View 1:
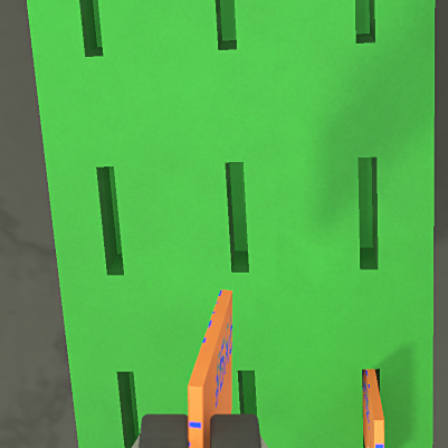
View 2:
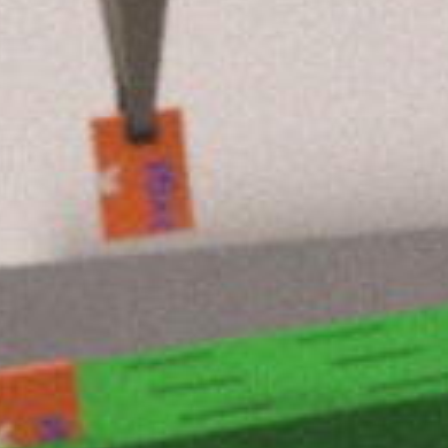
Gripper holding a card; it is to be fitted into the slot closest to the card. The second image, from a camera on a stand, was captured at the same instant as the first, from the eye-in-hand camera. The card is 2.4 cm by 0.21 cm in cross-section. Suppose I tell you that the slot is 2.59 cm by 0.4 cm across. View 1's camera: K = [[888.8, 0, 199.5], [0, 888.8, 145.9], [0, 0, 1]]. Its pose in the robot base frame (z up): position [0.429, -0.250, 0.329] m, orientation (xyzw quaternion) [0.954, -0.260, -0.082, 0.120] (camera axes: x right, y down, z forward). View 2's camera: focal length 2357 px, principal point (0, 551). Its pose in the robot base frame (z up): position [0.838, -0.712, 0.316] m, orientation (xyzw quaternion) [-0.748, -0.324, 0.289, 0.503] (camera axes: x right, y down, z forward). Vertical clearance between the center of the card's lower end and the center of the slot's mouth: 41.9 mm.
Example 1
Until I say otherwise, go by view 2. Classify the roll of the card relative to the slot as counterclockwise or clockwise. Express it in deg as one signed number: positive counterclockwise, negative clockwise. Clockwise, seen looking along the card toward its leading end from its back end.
-4
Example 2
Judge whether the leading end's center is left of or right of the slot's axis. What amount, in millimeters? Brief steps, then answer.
Leading end at (148, 235), slot at (197, 385)
Gap along the axis ≈ 41.9 mm
Pushed straight in, it lands at (162, 390)
Its miss has a component of 35.1 px left
Scale that way ≈ 3.77 px/mm
Offset = 35.1 / 3.77 = 9.3 mm
Answer: 9.3 mm left
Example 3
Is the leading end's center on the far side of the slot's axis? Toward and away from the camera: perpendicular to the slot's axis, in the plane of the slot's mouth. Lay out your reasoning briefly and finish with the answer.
View 2: leading end at (148, 235), slot at (197, 385)
View 1: leading end at (226, 351), slot at (237, 218)
Let g be the gap along the axis, d the offset away from view 2's camera, and s the offset to the right in view 2
s ≈ -9.3 mm
In view 2 it looks 39.8 mm out along the axis: 0.96 g + 0.27 d = 39.8
In view 1 it looks 1.6 mm across the axis (right is positive): -1.0 d + 0.05 s = 1.6
Solving: g = 42.0 mm, d = -2.1 mm
Answer: no
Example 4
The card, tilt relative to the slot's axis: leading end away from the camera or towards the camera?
towards
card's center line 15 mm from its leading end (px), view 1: (213, 397)
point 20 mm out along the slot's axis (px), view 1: (231, 253)
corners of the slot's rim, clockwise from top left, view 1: (224, 162), (243, 161), (249, 272), (231, 272)
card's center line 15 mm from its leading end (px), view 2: (142, 178)
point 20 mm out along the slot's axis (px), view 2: (191, 312)
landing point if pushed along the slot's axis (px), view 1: (238, 258)
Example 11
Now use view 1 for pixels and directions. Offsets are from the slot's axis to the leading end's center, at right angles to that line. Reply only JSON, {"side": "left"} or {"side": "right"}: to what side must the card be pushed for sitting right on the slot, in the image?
{"side": "left"}
